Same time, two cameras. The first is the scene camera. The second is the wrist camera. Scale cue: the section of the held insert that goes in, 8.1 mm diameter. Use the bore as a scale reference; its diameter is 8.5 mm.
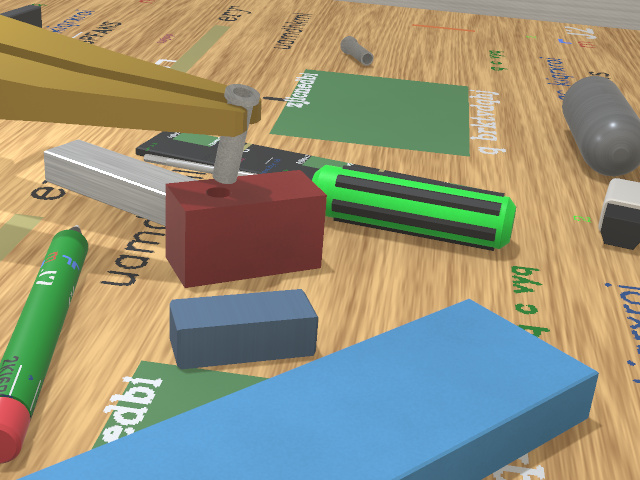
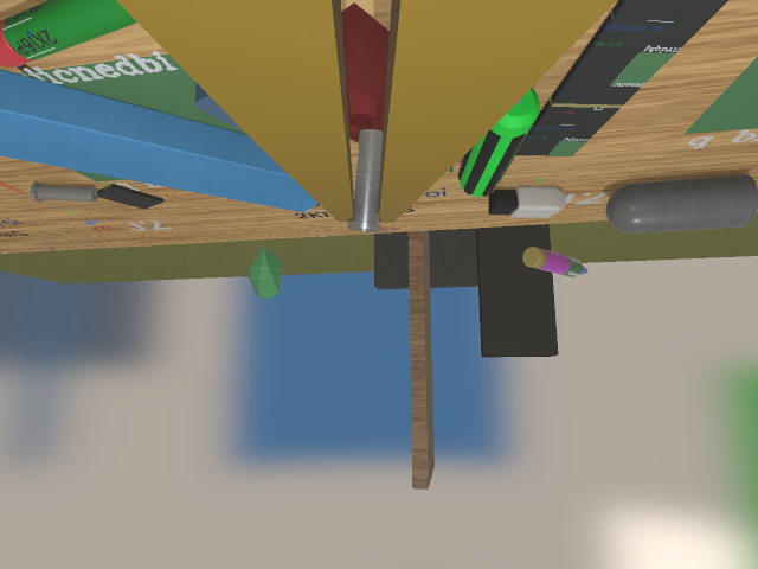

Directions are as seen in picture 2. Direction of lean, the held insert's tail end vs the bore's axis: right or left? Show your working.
Tip at (372, 132)
30 mm back along its center line: (364, 224)
If it were straight, that would be at (372, 221)
The difference has a component of 7.5 px left
At about 3.11 px/mm, that's 7.5 / 3.11 = 2.4 mm
Its tail end leans asin(2.4 / 30) = 5° that way, so its tip points right
Answer: Left
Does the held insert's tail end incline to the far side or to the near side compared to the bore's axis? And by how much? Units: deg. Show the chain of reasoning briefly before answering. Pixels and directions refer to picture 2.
If it were straight, the held insert would be seen about 62° from end-on
It's seen about 74° from end-on
Its tail end leans 74 - 62 = 12° to the far side, so its tip points to the near side
Answer: Far side, 12°
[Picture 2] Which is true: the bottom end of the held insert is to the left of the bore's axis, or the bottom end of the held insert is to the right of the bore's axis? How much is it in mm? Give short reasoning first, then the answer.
Tip at (372, 132), bore at (360, 120)
Gap along the axis ≈ 4.1 mm
Pushed straight in, it lands at (372, 121)
Its miss has a component of 11.4 px right
Scale that way ≈ 3.06 px/mm
Offset = 11.4 / 3.06 = 3.7 mm
Answer: Right, 3.7 mm
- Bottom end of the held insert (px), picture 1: (224, 177)
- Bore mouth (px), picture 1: (218, 192)
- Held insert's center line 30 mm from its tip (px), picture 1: (241, 97)
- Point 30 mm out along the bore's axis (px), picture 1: (220, 105)
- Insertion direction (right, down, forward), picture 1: [-0.07, 0.90, 0.43]
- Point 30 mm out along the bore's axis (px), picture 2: (360, 208)
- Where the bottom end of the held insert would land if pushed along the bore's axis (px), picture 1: (224, 188)
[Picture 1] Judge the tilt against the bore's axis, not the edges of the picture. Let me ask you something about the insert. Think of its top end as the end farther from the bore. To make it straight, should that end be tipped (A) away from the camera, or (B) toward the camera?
A
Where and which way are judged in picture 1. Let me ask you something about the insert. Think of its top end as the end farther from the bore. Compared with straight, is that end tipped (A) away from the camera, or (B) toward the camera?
B
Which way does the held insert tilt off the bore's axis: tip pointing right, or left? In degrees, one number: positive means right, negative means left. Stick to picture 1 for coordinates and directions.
-9
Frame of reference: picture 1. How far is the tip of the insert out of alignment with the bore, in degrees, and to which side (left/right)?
9 degrees, left
